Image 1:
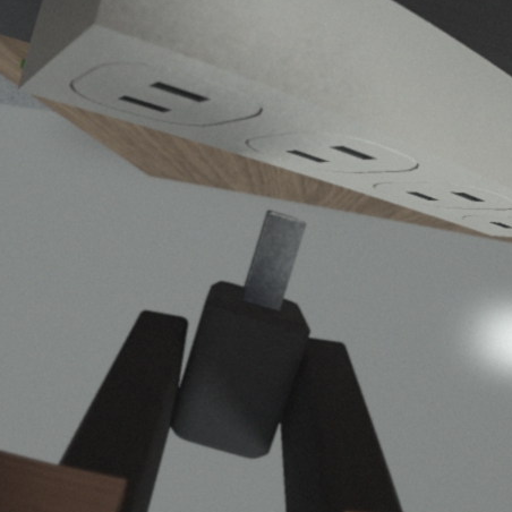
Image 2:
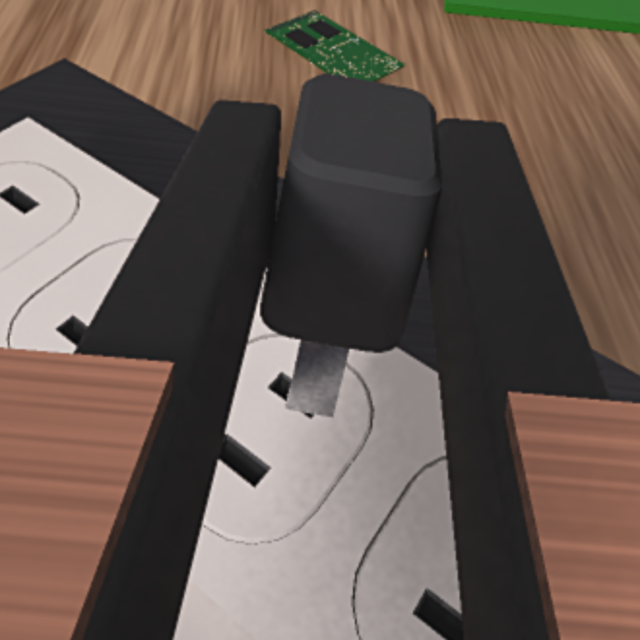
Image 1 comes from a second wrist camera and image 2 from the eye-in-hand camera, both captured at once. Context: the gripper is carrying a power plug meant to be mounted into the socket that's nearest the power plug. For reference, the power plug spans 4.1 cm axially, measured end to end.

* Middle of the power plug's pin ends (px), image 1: (285, 215)
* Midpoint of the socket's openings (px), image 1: (329, 154)
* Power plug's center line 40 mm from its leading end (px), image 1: (220, 423)
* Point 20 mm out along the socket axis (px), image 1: (309, 266)
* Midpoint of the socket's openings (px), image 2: (269, 425)
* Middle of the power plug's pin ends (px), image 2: (313, 372)
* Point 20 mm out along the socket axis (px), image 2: (274, 329)
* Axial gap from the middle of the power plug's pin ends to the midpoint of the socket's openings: 12 mm
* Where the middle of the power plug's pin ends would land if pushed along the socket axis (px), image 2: (308, 428)
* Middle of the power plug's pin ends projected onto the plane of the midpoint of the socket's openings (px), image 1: (297, 148)

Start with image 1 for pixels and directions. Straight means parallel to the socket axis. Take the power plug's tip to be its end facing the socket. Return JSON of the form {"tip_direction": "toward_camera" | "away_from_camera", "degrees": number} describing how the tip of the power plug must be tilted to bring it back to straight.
{"tip_direction": "away_from_camera", "degrees": 5.9}

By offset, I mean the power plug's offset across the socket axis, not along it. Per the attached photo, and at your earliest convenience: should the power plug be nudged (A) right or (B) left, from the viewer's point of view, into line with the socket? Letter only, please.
A

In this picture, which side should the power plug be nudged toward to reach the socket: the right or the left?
It should be nudged toward the right.

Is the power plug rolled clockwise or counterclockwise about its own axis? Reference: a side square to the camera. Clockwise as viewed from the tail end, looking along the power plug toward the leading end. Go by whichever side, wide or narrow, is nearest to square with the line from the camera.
Clockwise

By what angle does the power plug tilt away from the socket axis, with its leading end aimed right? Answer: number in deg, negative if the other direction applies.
+6.5

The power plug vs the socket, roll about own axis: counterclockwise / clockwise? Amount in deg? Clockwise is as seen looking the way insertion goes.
Counterclockwise, 31.3°
